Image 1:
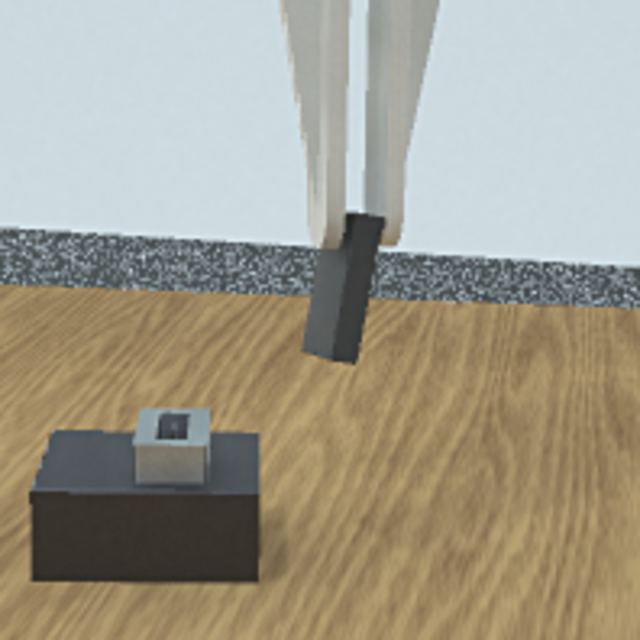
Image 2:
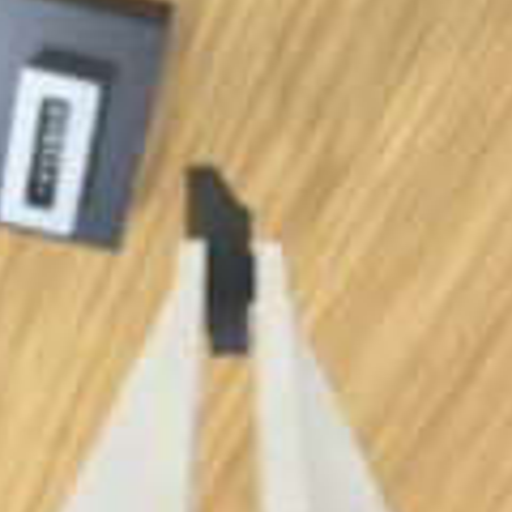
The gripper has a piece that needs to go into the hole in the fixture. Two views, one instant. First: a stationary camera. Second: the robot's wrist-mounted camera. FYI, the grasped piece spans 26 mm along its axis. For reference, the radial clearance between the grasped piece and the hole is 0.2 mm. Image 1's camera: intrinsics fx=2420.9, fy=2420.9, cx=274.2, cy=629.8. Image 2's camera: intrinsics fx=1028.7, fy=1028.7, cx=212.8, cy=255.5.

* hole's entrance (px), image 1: (173, 426)
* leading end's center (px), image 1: (328, 358)
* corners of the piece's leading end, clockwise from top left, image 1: (300, 351), (326, 356), (357, 365), (330, 360)
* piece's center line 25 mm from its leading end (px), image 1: (353, 216)
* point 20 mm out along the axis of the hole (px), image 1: (172, 314)
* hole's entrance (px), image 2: (47, 154)
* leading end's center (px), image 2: (200, 225)
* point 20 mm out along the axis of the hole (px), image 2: (25, 204)
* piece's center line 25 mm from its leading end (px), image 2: (229, 283)
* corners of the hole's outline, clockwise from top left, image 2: (41, 93), (73, 101), (52, 212), (21, 205)
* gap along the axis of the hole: 12.6 mm
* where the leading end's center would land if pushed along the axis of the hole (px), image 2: (203, 193)
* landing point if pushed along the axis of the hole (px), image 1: (327, 428)
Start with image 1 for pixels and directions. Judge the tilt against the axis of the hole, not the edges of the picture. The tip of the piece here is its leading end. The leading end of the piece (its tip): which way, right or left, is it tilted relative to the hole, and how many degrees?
Left, 9°
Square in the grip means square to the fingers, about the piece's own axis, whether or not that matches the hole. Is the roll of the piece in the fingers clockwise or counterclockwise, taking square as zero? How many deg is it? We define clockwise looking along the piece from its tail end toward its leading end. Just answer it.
counterclockwise, 1°
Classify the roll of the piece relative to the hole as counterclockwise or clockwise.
counterclockwise
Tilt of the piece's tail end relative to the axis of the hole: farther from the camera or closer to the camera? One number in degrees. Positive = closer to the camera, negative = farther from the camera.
-9
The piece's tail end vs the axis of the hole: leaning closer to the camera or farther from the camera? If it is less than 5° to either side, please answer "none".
farther
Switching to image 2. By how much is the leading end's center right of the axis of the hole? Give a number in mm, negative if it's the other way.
+27.4
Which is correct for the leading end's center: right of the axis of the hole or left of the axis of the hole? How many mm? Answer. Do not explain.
right, 27.4 mm
